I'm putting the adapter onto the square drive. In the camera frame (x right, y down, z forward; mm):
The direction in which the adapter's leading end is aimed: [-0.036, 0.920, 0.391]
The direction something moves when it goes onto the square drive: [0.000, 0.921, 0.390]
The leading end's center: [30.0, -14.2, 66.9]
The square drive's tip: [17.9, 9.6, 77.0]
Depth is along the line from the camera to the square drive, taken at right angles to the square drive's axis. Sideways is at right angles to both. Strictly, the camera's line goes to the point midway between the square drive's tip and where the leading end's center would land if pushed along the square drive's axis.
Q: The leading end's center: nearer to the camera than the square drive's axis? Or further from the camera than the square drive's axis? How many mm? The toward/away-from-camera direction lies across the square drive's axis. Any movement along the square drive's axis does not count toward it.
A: 4 mm further
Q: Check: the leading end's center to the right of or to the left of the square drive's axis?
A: right
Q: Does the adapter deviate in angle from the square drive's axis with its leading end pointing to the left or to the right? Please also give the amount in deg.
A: 2° left
